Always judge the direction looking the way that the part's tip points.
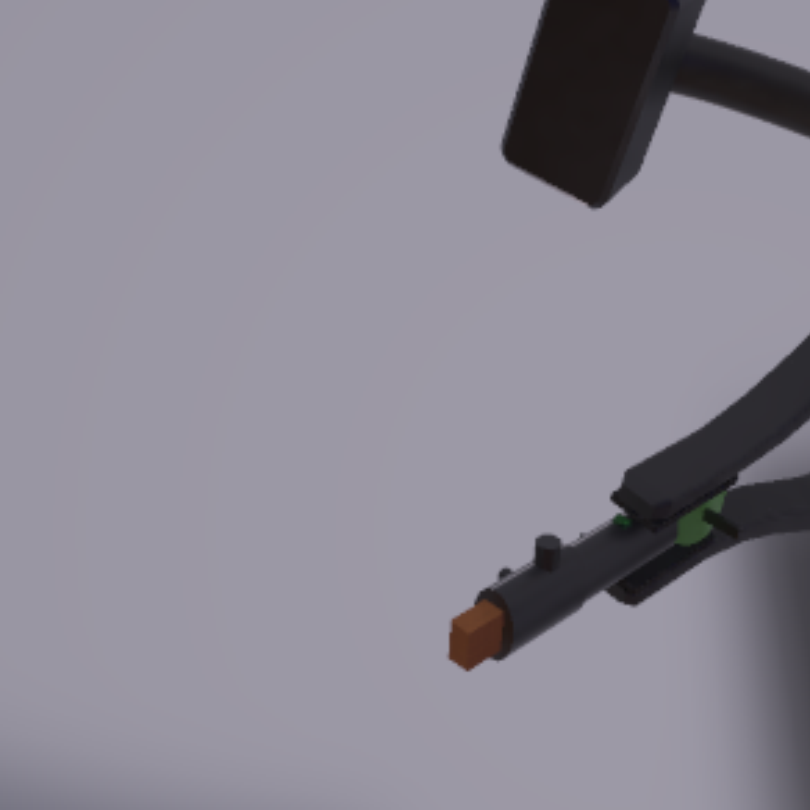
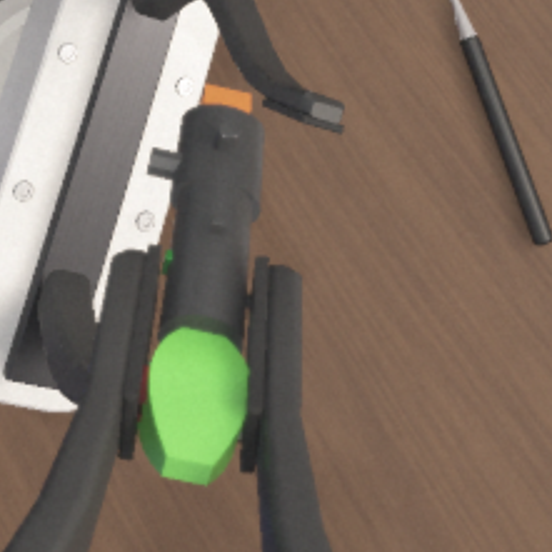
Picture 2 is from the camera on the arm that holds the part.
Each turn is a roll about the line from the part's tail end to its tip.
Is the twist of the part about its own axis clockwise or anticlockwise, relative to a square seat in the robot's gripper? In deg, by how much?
Clockwise, 8°
